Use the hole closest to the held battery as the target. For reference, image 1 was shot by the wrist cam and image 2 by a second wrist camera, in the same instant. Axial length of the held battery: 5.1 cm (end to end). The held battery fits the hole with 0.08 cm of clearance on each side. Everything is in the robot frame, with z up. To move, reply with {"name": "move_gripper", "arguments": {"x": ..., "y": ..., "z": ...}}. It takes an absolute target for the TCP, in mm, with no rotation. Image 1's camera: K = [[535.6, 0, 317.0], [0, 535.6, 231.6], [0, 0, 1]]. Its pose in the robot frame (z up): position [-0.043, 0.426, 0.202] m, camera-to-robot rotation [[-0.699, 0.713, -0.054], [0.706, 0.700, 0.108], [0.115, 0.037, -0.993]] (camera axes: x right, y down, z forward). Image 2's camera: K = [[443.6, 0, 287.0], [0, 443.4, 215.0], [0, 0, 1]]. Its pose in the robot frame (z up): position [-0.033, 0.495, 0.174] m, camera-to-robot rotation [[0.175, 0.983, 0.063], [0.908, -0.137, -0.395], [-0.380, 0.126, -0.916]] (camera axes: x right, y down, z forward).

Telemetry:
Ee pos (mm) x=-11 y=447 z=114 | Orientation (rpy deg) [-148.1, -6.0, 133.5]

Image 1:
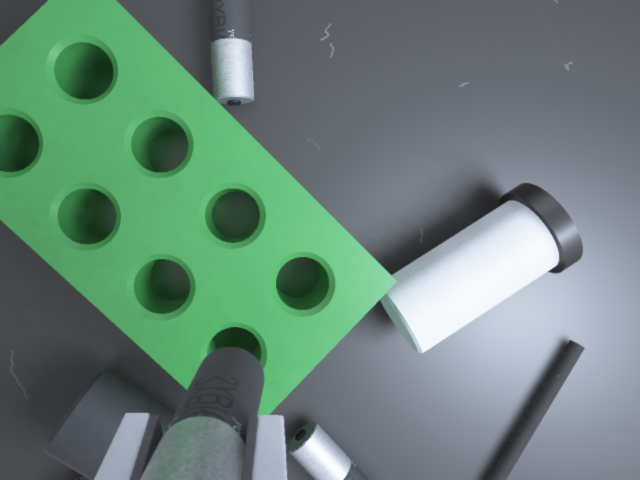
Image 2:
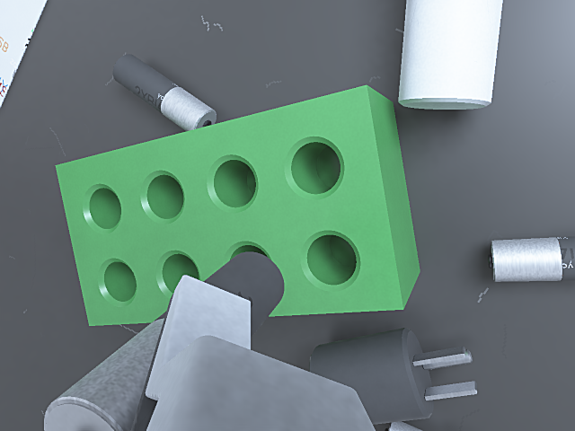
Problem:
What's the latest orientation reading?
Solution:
[-148.1, -6.0, 133.5]
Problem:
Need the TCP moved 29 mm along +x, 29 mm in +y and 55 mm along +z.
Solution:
{"name": "move_gripper", "arguments": {"x": 18, "y": 476, "z": 169}}
